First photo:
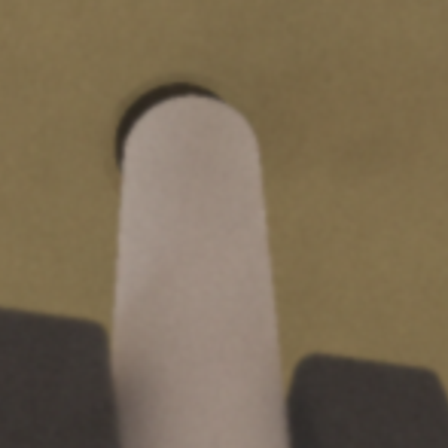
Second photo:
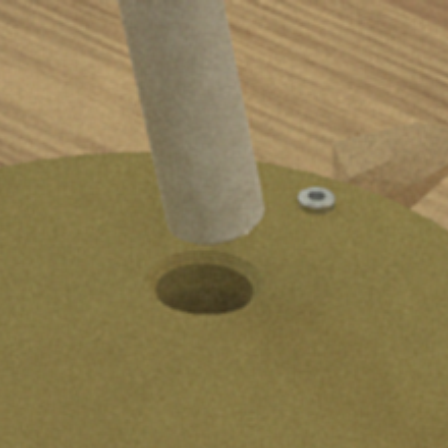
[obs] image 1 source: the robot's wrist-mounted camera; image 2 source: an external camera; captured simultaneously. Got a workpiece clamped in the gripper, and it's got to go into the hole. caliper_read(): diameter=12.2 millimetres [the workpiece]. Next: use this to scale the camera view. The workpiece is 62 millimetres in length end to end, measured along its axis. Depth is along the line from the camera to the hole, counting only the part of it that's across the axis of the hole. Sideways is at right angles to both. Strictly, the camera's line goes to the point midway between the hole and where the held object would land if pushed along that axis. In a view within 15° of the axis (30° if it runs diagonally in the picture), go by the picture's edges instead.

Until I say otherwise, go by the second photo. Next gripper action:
Swing the workpiece's tail end 12 degrees right, pivoting on its leading end. Shift the workpiece 1 mm left and 1 mm closer to the camera. Then slide it straight in.
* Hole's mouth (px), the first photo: (178, 148)
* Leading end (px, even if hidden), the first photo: (191, 152)
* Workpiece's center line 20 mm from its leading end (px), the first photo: (193, 254)
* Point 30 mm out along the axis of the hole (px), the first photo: (223, 242)
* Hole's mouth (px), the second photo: (204, 282)
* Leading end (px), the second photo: (217, 224)
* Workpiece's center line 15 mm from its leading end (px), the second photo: (195, 118)
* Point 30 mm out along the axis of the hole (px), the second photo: (210, 67)
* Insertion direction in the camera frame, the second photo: [-0.05, 0.75, 0.66]
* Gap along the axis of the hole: 8 mm
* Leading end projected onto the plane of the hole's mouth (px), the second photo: (215, 279)
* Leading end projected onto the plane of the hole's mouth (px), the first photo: (180, 131)
